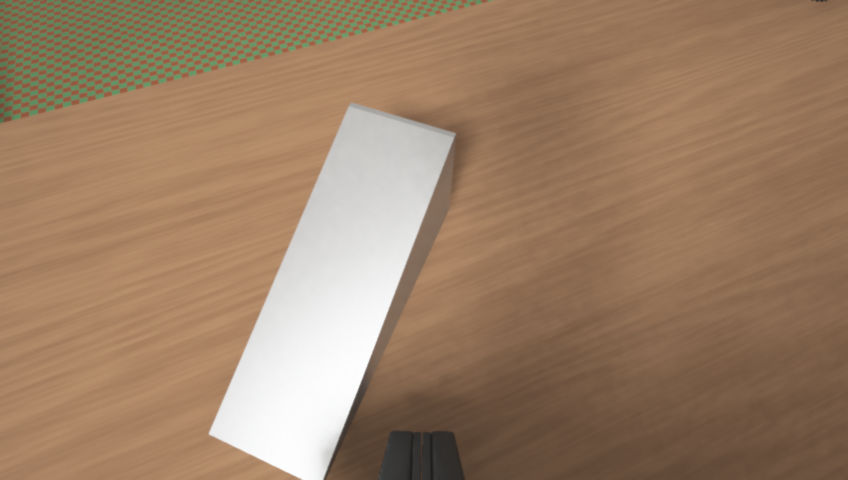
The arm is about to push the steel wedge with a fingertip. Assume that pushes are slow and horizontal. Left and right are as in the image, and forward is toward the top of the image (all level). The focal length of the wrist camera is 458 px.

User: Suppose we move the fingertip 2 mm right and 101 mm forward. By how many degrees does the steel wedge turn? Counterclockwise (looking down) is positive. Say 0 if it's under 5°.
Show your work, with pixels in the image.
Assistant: The push goes from (421, 461) to (427, 180).
In the image, it goes mostly up.
The center of mass is at (361, 251).
The push's line passes right of the center of mass.
Pushing up, right of the center of mass, turns it counterclockwise.
Answer: 16
